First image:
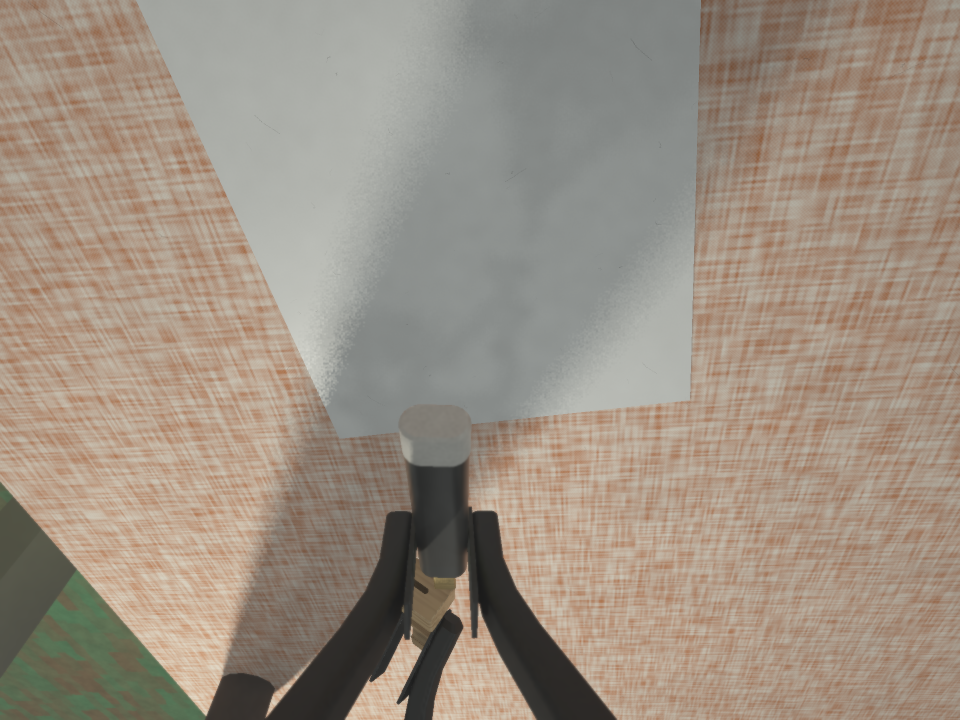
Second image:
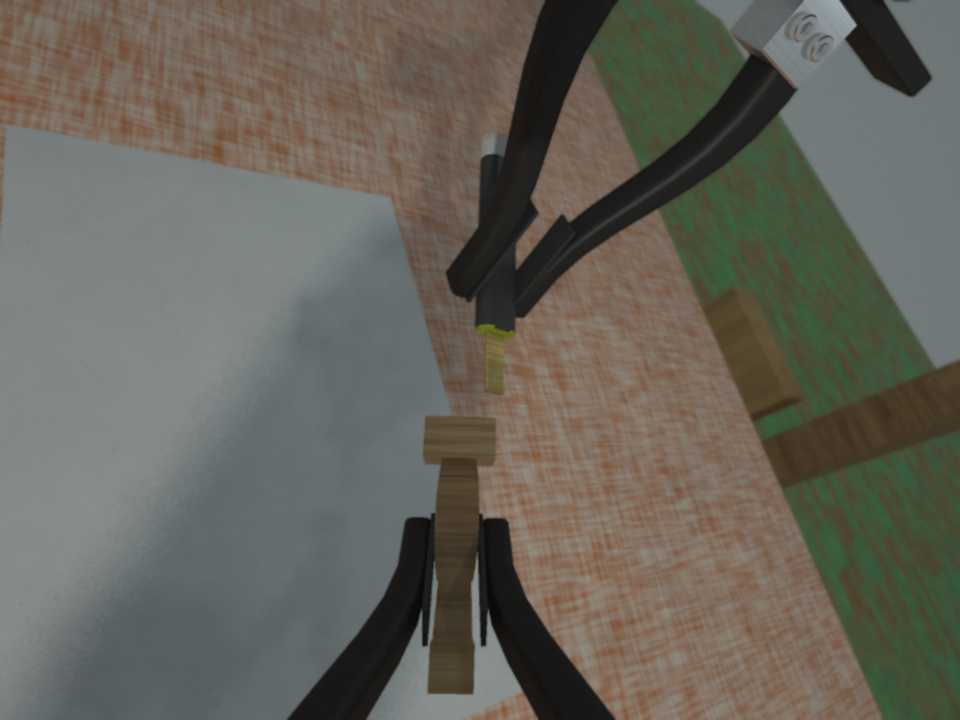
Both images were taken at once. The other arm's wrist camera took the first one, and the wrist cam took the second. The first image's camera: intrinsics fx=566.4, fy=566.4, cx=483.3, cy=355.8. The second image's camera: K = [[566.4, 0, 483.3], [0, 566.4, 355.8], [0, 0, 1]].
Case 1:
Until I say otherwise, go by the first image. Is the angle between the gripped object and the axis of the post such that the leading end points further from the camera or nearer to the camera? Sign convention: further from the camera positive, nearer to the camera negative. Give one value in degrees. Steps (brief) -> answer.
Leading end at [419, 586]
50 mm back along its center line: [427, 634]
If it were straight, that would be at [426, 633]
The difference has a component of 0.5 px nearer to the camera
At about 2.89 px/mm, that's 0.5 / 2.89 = 0.2 mm
Its tail end leans asin(0.2 / 50) = 0° that way
Answer: 0

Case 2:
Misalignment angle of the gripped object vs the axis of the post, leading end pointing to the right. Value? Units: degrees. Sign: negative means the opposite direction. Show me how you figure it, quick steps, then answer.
Leading end at [419, 586]
50 mm back along its center line: [427, 634]
If it were straight, that would be at [426, 633]
The difference has a component of 0.3 px to the right
At about 2.74 px/mm, that's 0.3 / 2.74 = 0.1 mm
Its tail end leans asin(0.1 / 50) = 0° that way
Answer: 0

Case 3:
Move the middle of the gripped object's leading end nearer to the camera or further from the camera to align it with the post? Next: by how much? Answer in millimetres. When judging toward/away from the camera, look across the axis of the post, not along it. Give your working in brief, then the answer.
The first image: leading end at [419, 586], post at [445, 587]
The second image: leading end at [460, 421], post at [493, 393]
Let g be the gap along the axis, d the offset away from the first image's camera, and s the offset to the right in the first image
s ≈ -7.5 mm
In the first image it looks -1.0 mm out along the axis: 0.33 g - 0.94 d - 0.06 s = -1.0
In the second image it looks 7.6 mm out along the axis: 0.96 g + 0.19 d + 0.2 s = 7.6
Solving: g = 8.6 mm, d = 4.6 mm
Answer: Nearer, 4.6 mm

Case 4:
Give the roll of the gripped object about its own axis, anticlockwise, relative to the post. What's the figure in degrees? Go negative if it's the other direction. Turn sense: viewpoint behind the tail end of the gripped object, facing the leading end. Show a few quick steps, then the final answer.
Across its leading end, its midline runs from [405, 605] to [432, 568]
Matched to the post, that would run from [417, 608] to [421, 564]
So it's rolled about 32° anticlockwise
Answer: 32

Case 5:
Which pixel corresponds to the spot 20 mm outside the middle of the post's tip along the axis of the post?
[446, 609]

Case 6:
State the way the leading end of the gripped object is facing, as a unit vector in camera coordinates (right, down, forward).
[0.03, -0.66, -0.75]

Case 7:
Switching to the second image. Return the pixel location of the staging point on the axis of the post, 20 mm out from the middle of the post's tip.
[491, 467]

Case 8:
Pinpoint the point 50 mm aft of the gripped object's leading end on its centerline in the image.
[452, 631]

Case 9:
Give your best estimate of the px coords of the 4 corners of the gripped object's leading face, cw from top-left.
[425, 414], [496, 417], [493, 428], [427, 426]

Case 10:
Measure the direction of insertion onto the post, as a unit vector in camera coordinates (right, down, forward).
[0.03, -0.94, 0.33]

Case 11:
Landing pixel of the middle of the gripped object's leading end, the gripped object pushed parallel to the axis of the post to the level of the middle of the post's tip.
[462, 390]

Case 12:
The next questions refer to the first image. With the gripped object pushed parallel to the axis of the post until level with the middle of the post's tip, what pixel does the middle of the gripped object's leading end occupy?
[417, 575]

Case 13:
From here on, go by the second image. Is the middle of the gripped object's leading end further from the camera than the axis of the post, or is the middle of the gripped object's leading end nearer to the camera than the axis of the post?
Nearer
